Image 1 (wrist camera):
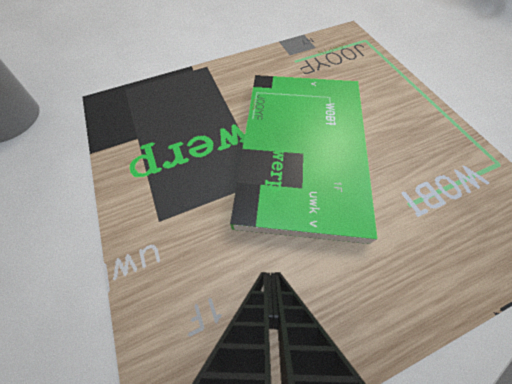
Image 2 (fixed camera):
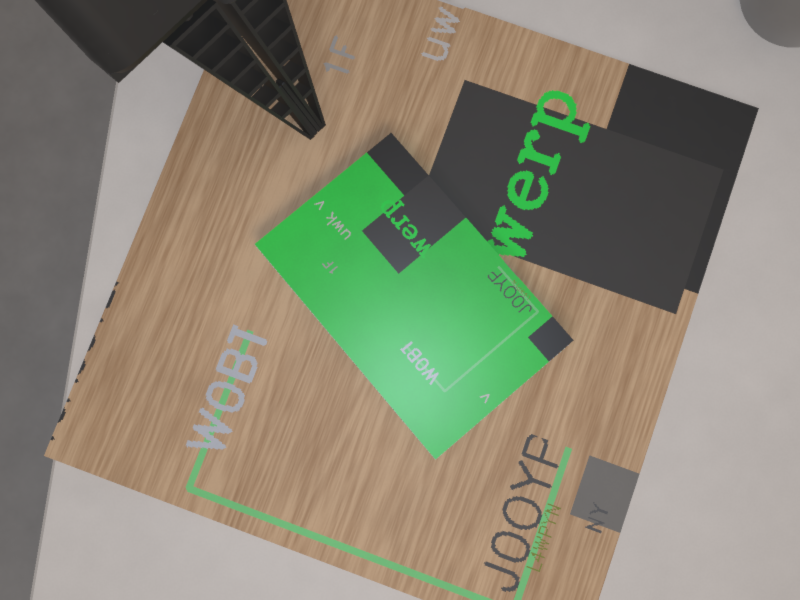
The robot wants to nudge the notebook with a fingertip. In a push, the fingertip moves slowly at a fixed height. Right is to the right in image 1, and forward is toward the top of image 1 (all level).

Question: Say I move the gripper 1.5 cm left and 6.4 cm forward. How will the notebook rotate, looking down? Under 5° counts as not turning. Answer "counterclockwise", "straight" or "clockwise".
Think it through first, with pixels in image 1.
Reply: The push goes from [270, 277] to [247, 183].
In image 1, it goes mostly up.
The center of mass is at [303, 146].
The push's line passes left of the center of mass.
Pushing up, left of the center of mass, turns it clockwise.
Answer: clockwise
